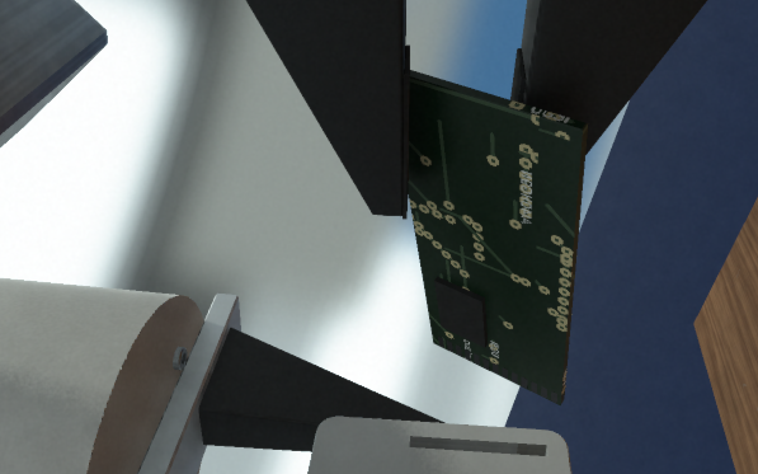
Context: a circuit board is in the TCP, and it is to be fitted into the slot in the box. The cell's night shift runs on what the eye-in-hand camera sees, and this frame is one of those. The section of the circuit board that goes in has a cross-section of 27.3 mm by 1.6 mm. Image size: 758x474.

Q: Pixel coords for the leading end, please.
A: (496, 370)
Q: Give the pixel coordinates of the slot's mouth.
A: (478, 446)
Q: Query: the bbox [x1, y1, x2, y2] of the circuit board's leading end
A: [433, 337, 564, 406]
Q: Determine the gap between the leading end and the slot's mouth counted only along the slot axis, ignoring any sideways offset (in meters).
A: 0.0214 m
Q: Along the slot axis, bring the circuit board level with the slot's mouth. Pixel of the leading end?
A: (487, 442)
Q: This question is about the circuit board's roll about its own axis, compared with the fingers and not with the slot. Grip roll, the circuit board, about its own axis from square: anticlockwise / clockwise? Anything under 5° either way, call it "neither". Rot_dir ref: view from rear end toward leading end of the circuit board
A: clockwise
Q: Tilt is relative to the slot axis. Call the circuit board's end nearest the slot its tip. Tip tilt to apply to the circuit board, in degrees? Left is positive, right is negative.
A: +5.3°
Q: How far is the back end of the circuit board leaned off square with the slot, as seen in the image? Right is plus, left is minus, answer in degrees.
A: -5.3°
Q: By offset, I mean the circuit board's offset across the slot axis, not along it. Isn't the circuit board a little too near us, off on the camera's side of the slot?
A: No
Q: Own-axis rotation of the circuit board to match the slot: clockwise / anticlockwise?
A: anticlockwise
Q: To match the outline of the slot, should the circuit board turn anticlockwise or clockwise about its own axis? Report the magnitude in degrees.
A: anticlockwise, 29.6°
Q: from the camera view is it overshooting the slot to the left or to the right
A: to the right
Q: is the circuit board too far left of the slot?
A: no
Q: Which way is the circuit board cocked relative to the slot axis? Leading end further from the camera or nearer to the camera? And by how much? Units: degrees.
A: further, 14.1°
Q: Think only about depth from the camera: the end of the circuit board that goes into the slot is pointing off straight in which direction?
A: Away from the camera
